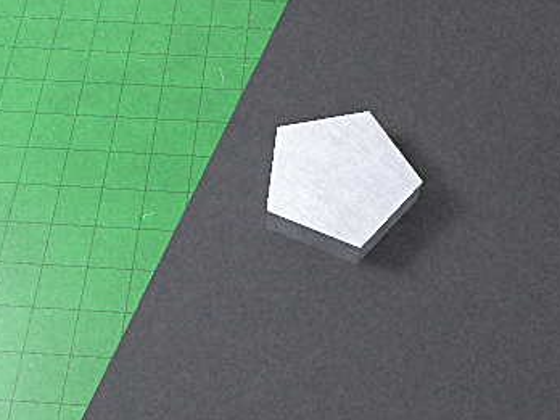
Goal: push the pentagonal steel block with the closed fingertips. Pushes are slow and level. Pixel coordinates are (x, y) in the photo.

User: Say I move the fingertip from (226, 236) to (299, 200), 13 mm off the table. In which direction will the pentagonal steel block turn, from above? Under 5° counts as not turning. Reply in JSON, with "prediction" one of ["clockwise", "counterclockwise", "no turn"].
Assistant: {"prediction": "no turn"}
